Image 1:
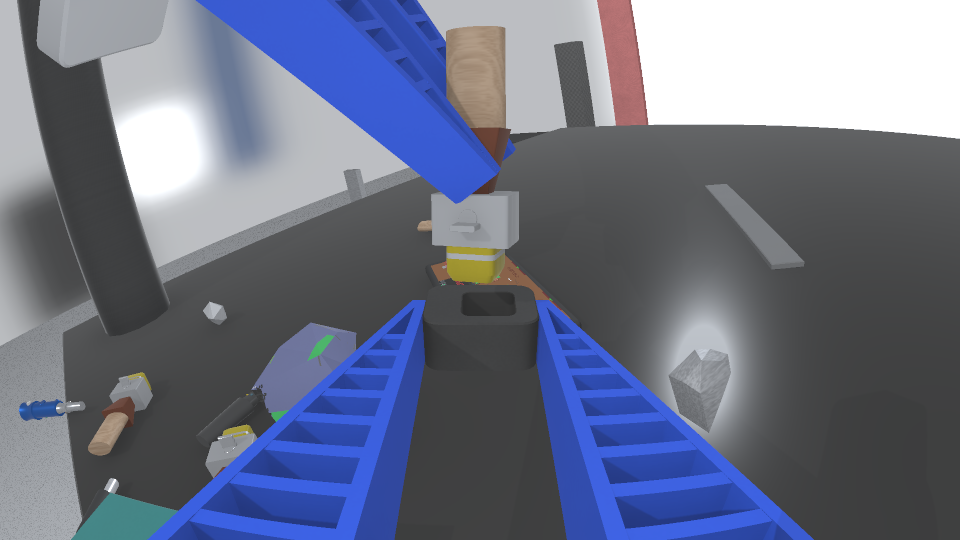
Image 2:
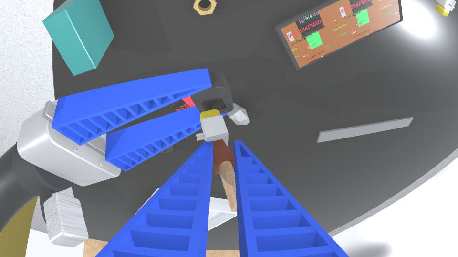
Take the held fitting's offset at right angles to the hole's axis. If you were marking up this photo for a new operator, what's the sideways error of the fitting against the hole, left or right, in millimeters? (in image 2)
Left, 4 mm

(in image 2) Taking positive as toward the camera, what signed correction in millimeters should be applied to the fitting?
-3 mm

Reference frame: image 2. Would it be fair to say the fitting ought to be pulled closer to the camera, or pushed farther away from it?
pushed

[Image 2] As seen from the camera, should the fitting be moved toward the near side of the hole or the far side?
far

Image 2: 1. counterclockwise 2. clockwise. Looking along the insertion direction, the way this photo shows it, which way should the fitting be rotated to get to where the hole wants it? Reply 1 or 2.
1

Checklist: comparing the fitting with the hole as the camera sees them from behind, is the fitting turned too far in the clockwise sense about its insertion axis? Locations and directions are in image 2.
Yes

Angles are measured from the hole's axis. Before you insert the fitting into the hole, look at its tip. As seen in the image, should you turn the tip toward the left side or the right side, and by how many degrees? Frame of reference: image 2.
The right side, 9 degrees

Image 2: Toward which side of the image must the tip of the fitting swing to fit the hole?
Right

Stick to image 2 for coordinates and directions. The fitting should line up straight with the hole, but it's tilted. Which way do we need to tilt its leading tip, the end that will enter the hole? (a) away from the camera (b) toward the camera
b
